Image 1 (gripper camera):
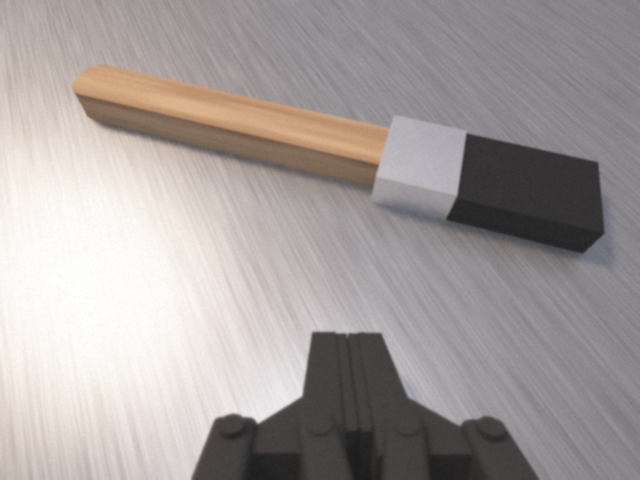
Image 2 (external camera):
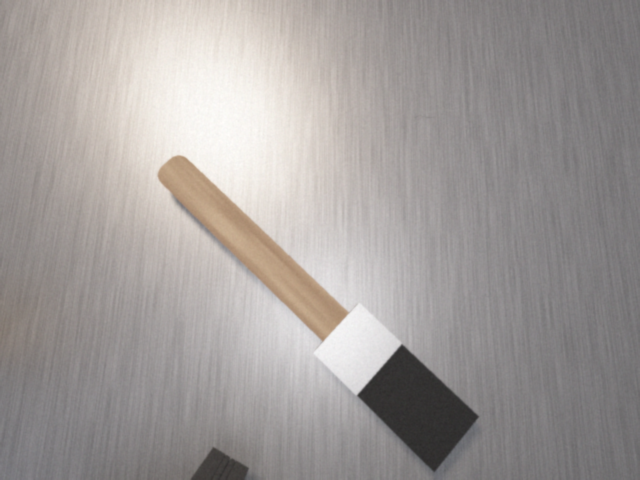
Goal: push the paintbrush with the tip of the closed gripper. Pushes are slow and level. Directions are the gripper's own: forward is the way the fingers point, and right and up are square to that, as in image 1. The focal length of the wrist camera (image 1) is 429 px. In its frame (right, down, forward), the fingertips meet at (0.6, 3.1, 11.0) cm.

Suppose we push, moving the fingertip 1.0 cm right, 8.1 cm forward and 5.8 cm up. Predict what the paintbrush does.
It slides, and turns counterclockwise by about 25° (seen from above).
